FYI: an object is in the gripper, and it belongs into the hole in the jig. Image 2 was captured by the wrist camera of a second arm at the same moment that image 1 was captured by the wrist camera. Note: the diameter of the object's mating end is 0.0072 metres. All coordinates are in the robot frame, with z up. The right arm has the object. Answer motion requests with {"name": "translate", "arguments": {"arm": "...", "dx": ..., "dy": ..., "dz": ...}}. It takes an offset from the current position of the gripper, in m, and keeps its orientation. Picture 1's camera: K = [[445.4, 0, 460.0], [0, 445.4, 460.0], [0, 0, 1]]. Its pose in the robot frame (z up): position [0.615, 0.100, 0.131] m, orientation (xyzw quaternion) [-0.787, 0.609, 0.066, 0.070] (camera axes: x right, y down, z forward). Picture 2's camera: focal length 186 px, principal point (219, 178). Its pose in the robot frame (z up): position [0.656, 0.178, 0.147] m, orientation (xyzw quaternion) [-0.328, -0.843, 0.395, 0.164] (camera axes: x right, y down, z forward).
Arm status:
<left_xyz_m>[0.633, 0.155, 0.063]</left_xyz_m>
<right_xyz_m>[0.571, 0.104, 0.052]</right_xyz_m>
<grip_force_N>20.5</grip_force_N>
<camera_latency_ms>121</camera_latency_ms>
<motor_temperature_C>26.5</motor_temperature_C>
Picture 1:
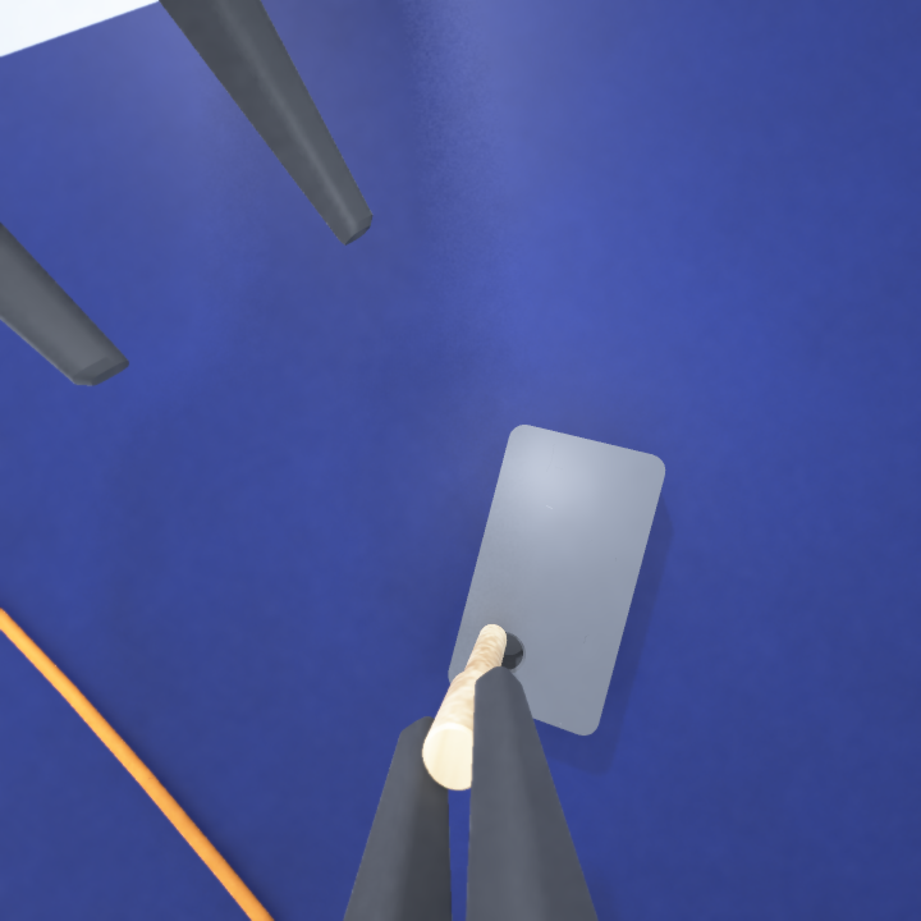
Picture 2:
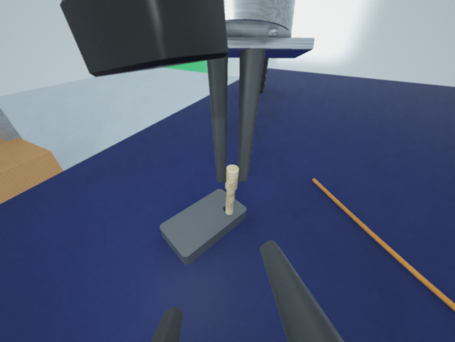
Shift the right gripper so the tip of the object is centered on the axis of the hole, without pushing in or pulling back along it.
{"name": "translate", "arguments": {"arm": "right", "dx": -0.003, "dy": -0.004, "dz": 0.000}}
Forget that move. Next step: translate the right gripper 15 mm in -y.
{"name": "translate", "arguments": {"arm": "right", "dx": 0.000, "dy": -0.015, "dz": 0.000}}
